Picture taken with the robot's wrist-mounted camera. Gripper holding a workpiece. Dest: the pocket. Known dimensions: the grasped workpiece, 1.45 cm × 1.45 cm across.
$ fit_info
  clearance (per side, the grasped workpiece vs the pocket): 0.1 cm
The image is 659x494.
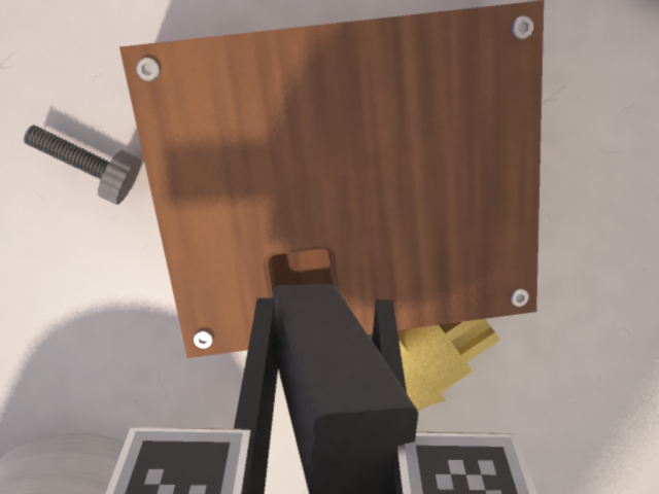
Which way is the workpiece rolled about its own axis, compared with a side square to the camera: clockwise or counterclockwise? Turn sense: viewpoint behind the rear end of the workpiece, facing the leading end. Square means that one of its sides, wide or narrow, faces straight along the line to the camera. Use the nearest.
clockwise

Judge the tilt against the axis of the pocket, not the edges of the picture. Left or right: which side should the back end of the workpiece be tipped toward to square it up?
Left

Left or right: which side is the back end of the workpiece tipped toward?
Right

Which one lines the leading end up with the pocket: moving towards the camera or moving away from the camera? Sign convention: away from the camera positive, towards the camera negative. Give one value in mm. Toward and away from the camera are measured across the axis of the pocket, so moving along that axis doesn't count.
-0.2

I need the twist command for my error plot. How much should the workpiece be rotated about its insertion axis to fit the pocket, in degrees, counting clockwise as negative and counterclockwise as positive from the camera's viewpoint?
10°

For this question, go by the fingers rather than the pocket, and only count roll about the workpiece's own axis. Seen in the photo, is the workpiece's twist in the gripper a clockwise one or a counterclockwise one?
It's a clockwise twist.

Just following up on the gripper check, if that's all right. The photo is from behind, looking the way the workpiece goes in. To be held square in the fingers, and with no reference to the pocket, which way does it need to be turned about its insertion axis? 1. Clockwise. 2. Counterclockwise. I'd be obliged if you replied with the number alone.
2

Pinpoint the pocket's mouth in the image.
(302, 282)

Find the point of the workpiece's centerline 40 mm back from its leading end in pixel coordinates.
(351, 426)

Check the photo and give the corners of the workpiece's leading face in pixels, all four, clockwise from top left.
(272, 285), (336, 283), (332, 341), (270, 345)

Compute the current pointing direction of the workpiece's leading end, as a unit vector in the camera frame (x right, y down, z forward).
[-0.22, -0.28, 0.94]

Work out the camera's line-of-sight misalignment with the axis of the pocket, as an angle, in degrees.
21°

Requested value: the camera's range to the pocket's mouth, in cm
12.8 cm

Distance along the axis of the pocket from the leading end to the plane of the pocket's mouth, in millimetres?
18.9 mm

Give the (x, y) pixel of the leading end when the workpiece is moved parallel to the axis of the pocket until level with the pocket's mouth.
(301, 283)

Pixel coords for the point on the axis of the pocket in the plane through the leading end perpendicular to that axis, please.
(304, 313)
